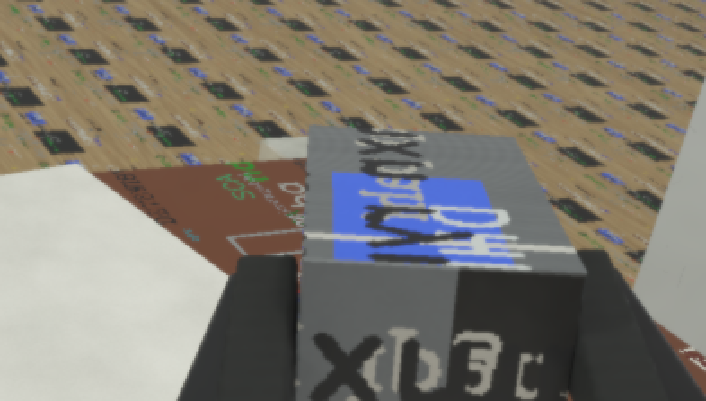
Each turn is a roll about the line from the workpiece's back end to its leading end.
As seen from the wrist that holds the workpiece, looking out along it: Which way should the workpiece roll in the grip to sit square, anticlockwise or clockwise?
anticlockwise
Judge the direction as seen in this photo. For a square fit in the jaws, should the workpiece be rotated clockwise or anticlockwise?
anticlockwise
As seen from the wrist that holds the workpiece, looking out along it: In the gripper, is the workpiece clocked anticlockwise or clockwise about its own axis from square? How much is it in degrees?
5° clockwise
